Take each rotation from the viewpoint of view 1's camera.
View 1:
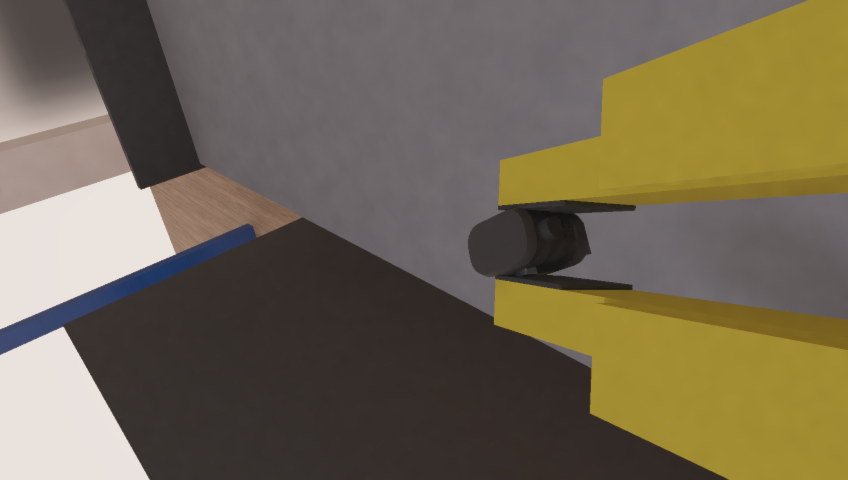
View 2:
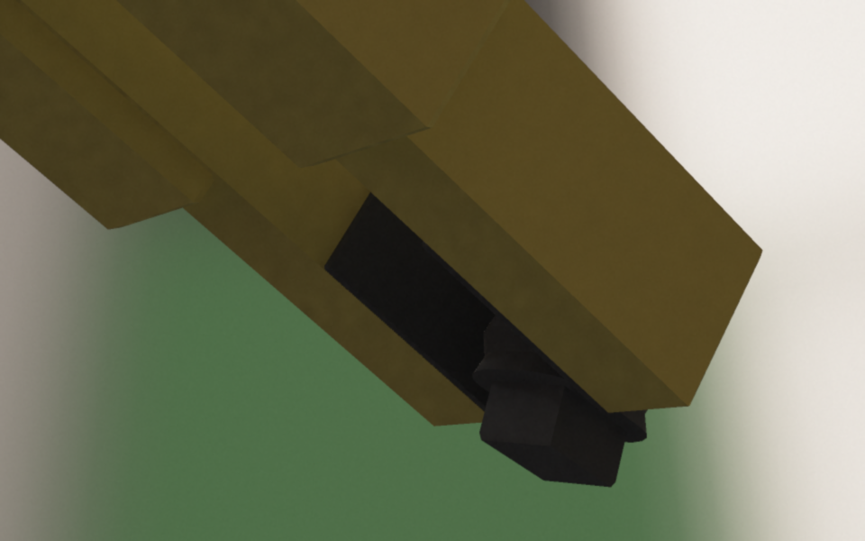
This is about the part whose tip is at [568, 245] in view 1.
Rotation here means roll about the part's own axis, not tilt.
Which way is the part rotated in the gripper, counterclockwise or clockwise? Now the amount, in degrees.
Counterclockwise, 19°
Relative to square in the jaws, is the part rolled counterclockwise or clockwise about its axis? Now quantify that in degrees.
Counterclockwise, 19°
